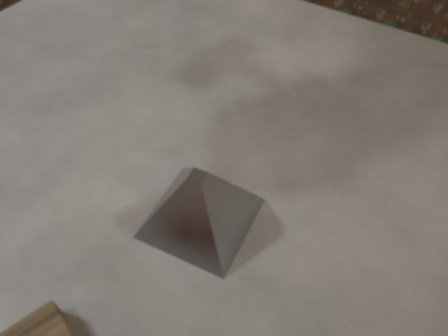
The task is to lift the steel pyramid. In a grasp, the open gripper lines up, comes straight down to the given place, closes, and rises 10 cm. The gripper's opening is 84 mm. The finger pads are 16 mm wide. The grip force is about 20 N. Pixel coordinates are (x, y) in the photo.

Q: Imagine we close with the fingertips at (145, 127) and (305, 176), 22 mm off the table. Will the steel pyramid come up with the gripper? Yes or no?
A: No
